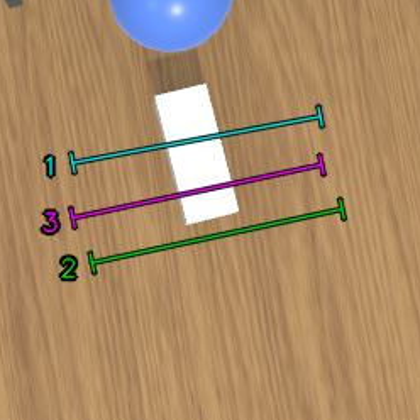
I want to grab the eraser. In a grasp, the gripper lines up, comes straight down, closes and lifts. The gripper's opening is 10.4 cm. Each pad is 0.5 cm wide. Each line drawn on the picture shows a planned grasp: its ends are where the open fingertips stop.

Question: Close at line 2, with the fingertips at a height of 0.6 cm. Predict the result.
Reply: The fingers miss it, and close on air.
